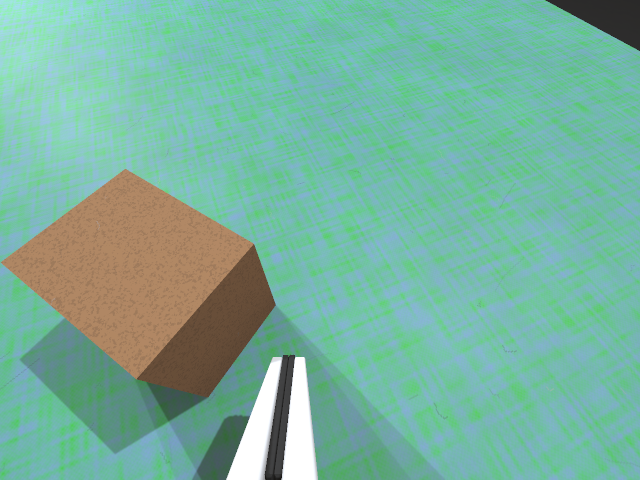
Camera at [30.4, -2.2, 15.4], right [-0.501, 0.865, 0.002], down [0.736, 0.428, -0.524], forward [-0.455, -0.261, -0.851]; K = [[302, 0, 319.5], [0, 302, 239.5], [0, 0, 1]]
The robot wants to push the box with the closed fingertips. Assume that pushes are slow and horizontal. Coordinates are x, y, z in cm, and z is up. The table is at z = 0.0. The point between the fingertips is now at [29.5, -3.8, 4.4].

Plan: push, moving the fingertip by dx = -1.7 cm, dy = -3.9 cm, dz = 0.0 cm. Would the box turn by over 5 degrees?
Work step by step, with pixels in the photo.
The push goes from [289, 370] to [230, 278].
In the photo, it goes mostly up.
The center of mass is at [168, 288]. Projected to the push's height, it's at [155, 276].
The push's line passes right of the center of mass.
Pushing up, right of the center of mass, turns it counterclockwise.
Answer: Yes.

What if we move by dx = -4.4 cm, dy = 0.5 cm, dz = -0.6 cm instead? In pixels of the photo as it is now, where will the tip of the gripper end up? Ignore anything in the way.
[359, 280]

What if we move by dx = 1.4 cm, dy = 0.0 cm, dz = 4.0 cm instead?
[237, 401]
